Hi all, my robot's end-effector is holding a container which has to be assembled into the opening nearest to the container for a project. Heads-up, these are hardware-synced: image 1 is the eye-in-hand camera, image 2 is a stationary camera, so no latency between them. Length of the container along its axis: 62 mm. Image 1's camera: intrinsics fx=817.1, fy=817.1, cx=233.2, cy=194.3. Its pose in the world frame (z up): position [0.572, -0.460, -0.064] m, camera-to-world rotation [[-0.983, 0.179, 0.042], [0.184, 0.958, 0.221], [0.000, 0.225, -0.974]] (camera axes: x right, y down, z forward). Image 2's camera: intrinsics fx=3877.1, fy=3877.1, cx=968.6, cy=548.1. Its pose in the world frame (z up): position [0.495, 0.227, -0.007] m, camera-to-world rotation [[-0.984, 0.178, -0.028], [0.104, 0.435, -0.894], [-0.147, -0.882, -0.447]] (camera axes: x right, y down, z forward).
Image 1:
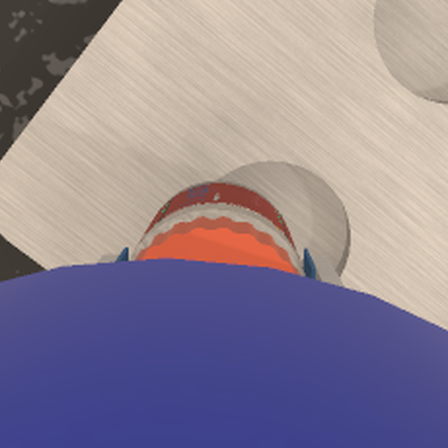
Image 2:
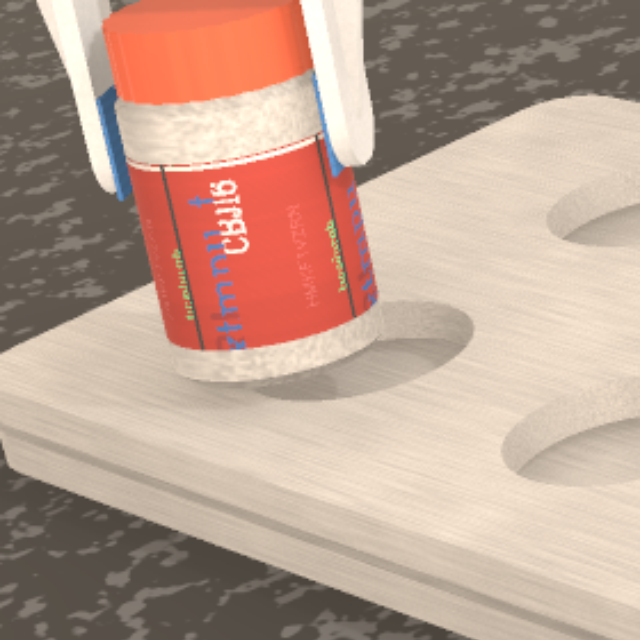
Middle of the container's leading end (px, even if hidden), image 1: (218, 252)
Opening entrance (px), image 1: (269, 240)
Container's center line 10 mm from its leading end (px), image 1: (218, 260)
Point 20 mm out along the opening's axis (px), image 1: (273, 264)
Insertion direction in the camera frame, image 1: [0.00, -0.22, 0.97]
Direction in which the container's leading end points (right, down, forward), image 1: [0.00, -0.14, 0.99]
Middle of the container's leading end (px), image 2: (281, 354)
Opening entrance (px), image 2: (358, 349)
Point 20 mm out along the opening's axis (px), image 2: (333, 244)
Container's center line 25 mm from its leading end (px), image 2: (251, 217)
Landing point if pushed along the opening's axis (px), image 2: (283, 363)
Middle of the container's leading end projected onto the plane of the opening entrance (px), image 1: (219, 250)

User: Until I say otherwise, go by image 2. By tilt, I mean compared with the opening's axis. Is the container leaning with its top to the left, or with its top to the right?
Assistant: Top to the right

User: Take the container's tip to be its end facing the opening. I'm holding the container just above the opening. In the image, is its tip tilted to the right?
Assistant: No

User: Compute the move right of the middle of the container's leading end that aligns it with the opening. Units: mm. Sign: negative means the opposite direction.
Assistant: 13.0

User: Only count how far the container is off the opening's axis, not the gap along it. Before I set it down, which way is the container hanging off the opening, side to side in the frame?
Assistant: Left

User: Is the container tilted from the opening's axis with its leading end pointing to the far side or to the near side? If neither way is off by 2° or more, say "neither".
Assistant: Near side

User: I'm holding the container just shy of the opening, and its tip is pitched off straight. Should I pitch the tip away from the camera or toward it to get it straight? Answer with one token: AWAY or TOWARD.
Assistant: AWAY

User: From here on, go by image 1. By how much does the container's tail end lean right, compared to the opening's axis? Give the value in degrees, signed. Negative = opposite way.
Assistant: 0.2

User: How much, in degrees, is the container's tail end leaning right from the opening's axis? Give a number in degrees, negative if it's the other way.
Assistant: 0.2

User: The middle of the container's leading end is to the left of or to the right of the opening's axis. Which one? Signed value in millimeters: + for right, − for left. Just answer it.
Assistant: -13.0
